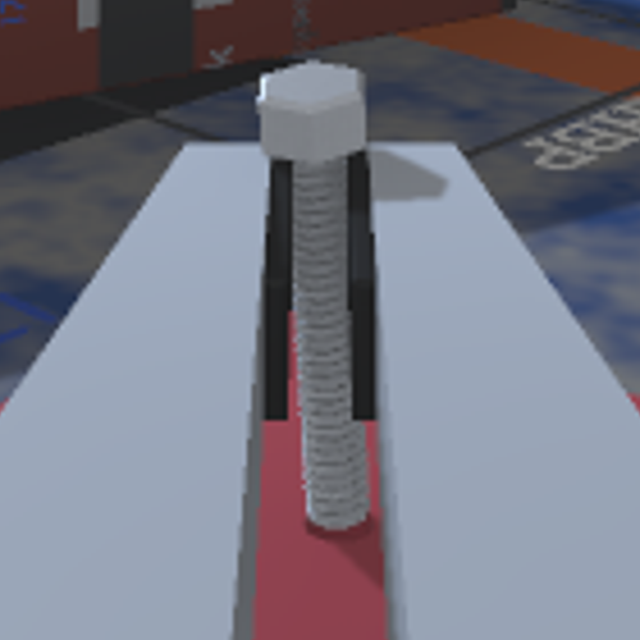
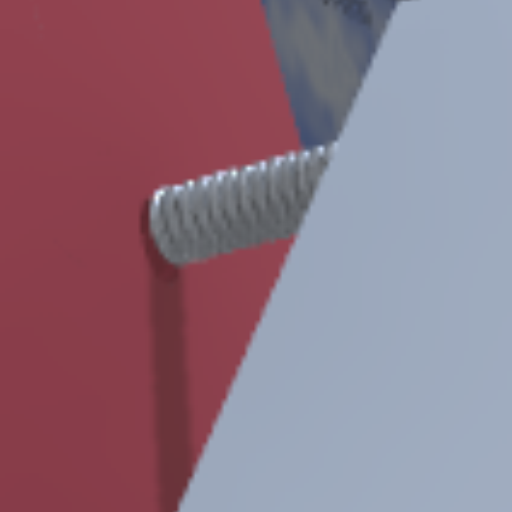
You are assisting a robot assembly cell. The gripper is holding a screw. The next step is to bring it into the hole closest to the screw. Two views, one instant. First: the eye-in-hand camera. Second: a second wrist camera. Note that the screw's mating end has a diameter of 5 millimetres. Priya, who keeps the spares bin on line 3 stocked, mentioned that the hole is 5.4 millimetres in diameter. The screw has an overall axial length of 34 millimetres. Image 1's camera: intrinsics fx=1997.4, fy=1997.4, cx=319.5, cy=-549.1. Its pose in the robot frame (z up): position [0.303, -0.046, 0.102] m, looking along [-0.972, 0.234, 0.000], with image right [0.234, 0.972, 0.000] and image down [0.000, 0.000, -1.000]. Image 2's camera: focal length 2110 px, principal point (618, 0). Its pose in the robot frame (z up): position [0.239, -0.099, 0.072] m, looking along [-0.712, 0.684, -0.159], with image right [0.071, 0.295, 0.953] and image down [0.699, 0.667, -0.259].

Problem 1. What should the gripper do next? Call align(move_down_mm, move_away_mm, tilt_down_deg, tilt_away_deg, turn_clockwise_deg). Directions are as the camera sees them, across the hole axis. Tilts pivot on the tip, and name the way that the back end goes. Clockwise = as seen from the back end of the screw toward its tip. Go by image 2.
align(0.7, -0.9, 0, 6, 0)
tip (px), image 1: (338, 510)
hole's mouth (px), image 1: (339, 523)
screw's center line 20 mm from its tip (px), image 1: (322, 260)
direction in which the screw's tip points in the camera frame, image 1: [0.06, 0.99, 0.09]
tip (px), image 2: (169, 227)
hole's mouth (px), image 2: (160, 241)
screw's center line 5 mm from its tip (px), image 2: (240, 208)
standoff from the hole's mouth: 0.4 mm
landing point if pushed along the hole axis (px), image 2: (163, 229)
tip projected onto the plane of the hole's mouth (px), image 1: (338, 515)
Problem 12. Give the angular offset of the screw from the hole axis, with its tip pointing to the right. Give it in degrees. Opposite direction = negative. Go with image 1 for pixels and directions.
3.5
